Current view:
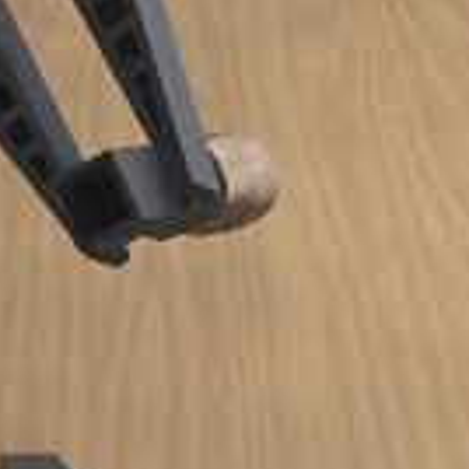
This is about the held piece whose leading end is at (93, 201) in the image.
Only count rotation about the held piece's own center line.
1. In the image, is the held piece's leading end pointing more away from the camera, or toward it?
toward
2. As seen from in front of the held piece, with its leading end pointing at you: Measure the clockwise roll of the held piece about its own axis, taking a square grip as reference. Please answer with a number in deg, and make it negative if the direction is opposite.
9.6
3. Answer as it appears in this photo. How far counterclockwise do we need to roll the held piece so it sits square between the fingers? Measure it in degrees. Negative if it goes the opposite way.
9.6
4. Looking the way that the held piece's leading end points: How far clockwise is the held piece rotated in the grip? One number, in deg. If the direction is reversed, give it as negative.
-9.6
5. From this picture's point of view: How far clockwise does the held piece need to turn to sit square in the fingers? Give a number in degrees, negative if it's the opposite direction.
-9.6
